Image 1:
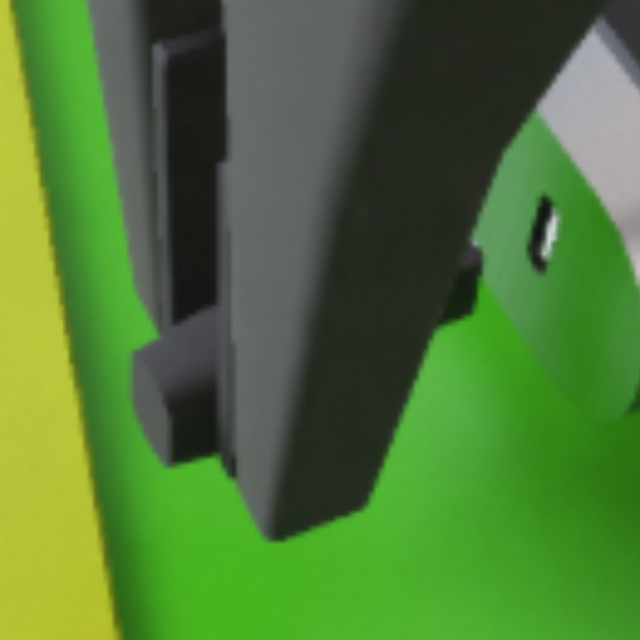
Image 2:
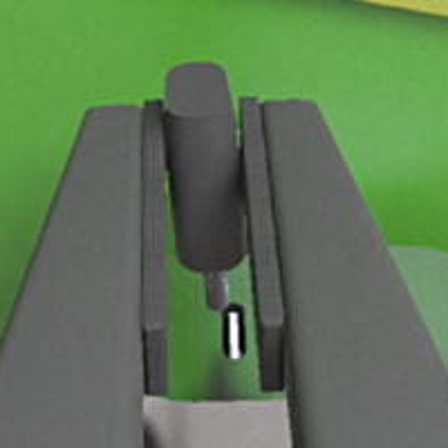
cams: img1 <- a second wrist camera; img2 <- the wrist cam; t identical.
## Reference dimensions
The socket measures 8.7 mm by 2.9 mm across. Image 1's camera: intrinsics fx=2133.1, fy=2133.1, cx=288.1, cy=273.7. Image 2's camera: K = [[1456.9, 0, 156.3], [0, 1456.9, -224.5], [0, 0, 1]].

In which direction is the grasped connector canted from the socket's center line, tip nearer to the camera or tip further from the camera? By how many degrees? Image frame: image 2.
1.3° nearer
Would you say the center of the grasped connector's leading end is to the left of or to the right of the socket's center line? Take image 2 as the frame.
left
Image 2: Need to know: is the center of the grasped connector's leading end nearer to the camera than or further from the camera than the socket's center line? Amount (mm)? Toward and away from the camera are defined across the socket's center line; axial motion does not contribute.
0.7 mm nearer
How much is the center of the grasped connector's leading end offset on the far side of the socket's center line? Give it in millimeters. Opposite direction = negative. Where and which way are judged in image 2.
-0.7
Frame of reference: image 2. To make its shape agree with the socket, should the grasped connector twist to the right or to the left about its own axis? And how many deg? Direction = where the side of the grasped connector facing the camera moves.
1.2° left
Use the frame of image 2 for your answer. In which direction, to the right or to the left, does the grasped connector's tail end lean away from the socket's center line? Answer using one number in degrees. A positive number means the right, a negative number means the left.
-2.0
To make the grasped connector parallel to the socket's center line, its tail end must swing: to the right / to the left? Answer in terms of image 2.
right
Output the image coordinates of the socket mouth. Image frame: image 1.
[542, 235]
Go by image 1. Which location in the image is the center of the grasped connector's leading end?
[472, 276]
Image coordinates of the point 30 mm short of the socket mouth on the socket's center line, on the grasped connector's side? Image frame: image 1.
[198, 359]
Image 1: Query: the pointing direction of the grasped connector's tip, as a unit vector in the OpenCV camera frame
[0.88, -0.35, 0.31]
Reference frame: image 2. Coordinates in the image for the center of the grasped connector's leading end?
[216, 286]
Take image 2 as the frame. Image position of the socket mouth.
[233, 329]
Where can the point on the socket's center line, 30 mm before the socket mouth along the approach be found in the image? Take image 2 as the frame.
[223, 125]
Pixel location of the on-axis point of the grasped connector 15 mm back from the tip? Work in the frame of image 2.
[205, 182]
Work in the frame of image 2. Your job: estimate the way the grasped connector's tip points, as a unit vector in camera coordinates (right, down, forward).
[0.09, 0.91, 0.39]
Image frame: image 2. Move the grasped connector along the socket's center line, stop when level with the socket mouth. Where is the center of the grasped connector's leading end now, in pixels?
[218, 334]
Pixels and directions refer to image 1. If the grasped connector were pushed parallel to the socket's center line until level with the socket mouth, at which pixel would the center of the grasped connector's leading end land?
[555, 246]
